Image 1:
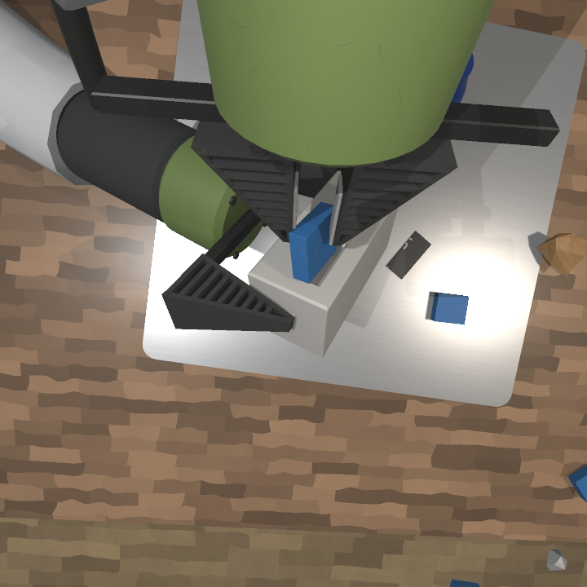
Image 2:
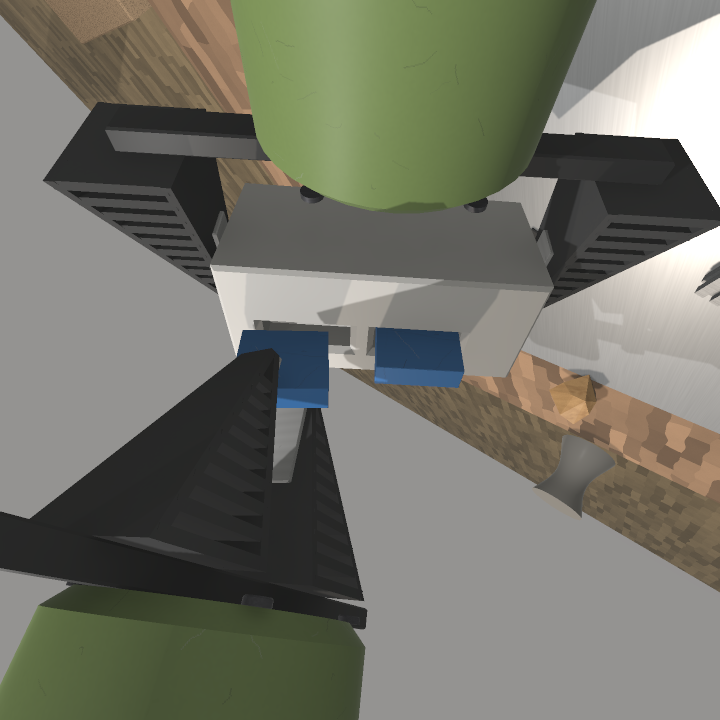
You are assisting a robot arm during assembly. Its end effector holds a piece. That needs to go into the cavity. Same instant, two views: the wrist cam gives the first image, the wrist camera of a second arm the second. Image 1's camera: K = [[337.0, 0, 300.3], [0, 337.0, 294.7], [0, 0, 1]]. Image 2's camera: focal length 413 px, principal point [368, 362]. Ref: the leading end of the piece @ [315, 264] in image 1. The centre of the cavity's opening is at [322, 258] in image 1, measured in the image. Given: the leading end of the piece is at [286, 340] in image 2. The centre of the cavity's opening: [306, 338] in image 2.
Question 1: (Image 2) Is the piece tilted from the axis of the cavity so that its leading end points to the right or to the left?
Left
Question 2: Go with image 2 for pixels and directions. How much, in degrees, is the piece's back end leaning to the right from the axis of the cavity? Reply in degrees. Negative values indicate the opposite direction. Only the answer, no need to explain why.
4
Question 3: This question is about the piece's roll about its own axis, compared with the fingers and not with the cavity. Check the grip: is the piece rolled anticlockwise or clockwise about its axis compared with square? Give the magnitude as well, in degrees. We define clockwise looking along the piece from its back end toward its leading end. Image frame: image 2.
29 degrees clockwise
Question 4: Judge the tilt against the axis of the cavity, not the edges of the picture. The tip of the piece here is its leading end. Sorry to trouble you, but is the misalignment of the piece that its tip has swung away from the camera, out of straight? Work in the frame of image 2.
Yes
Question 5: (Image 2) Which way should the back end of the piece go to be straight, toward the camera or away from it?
Away from the camera, by 7°.
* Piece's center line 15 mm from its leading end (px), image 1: [314, 237]
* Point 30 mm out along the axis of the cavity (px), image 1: [325, 208]
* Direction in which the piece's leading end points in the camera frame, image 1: [0.06, 0.70, 0.71]
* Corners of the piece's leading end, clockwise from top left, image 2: [242, 329], [328, 331], [328, 350], [245, 349]
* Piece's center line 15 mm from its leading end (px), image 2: [283, 373]
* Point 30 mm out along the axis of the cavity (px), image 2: [293, 417]
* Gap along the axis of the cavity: 1.7 mm
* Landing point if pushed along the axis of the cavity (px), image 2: [287, 336]
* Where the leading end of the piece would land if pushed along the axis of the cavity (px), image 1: [315, 266]
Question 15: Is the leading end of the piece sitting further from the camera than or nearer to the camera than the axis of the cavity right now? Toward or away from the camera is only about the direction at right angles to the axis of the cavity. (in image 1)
Nearer
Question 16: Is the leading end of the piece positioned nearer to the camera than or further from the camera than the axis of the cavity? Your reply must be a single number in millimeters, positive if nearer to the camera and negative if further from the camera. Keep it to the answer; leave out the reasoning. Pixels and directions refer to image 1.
5.3
